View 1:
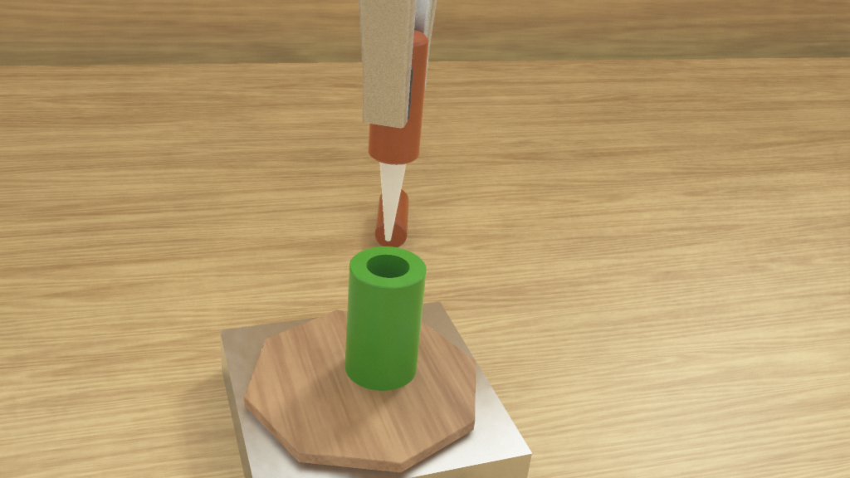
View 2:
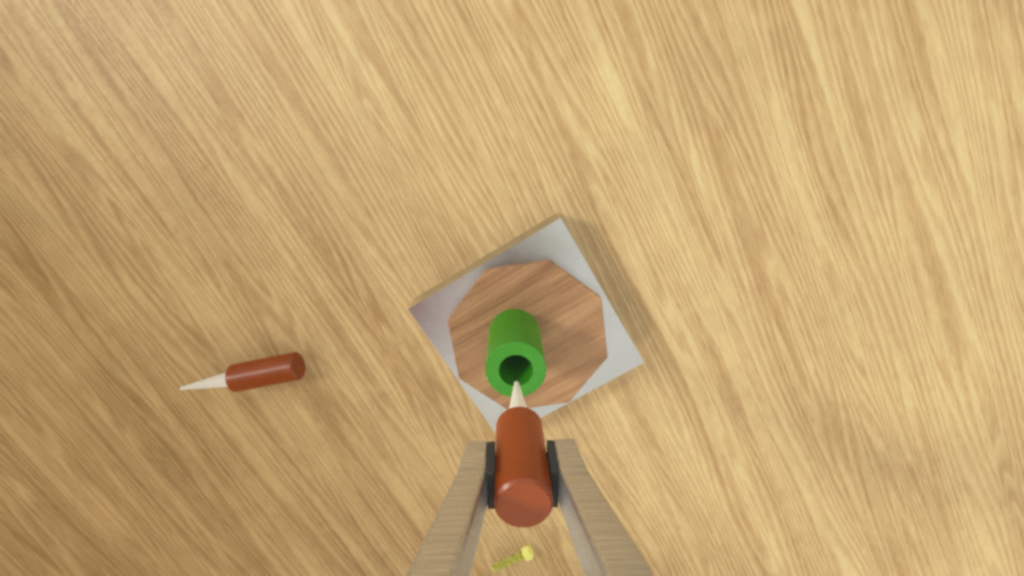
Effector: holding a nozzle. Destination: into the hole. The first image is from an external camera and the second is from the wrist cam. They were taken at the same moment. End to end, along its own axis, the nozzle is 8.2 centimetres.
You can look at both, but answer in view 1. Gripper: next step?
It's lined up and straight, so slide it straight in.
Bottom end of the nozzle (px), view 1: (387, 239)
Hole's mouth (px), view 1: (388, 265)
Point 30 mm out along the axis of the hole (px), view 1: (392, 199)
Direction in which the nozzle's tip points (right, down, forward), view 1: [-0.08, 0.86, 0.51]
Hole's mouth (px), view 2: (515, 370)
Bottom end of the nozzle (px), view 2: (516, 383)
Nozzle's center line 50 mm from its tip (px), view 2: (520, 445)
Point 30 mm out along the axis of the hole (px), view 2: (517, 400)
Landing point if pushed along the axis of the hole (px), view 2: (516, 371)
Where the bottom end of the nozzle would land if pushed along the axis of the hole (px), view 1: (386, 265)
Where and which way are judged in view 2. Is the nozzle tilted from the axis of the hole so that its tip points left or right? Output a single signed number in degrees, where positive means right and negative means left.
0
